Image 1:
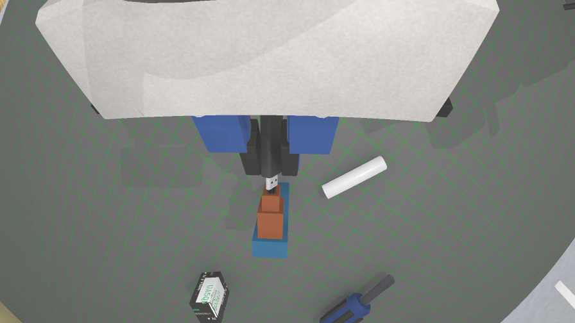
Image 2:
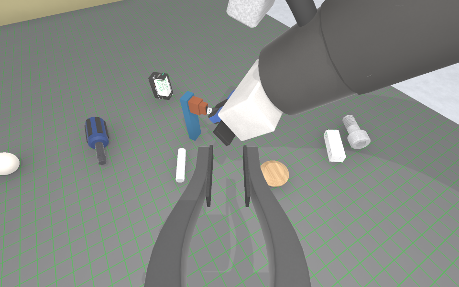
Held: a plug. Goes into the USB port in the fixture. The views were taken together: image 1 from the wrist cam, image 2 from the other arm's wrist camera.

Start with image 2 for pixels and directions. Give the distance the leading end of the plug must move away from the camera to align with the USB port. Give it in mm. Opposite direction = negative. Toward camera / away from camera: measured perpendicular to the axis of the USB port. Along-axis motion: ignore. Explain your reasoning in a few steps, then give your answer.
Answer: Image 2: tip at [207, 110], USB port at [206, 109]
Image 1: tip at [271, 187], USB port at [271, 190]
Let g be the gap along the axis, d the offset away from image 2's camera, and s the offset downward in image 2
s ≈ 1.1 mm
In image 2 it looks 1.3 mm out along the axis: 0.9 g + 0.43 d = 1.3
In image 1 it looks 0.1 mm across the axis (right is positive): -0.62 d + 0.79 s = 0.1
Solving: g = 0.9 mm, d = 1.2 mm
Final answer: -1.2
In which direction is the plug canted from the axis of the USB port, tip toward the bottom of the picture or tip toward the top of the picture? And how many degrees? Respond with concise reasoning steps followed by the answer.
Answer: Tip at [207, 110]
10 mm back along its center line: [214, 112]
If it were straight, that would be at [214, 112]
The difference has a component of 0.2 px toward the top of the picture
At about 0.82 px/mm, that's 0.2 / 0.82 = 0.2 mm
Its tail end leans asin(0.2 / 10) = 1° that way, so its tip points toward the bottom of the picture
Final answer: Down, 1°
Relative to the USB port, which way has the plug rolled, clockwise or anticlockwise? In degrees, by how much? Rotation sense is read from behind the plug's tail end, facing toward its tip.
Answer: Clockwise, 29°
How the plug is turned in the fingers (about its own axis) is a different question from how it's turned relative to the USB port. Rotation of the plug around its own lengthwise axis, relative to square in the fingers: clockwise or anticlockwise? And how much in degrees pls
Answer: Clockwise, 29°
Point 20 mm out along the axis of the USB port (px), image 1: [272, 150]
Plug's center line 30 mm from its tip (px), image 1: [271, 126]
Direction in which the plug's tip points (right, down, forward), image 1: [-0.01, 0.95, 0.32]
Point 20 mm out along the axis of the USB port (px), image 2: [221, 114]
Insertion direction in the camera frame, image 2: [-0.90, -0.34, 0.29]
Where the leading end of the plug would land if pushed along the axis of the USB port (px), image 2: [206, 110]
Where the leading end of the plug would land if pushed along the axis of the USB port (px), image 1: [271, 188]
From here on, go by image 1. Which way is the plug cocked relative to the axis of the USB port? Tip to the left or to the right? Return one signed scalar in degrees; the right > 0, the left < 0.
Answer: +1
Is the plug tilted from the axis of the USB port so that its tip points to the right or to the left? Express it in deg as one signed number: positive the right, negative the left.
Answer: +1
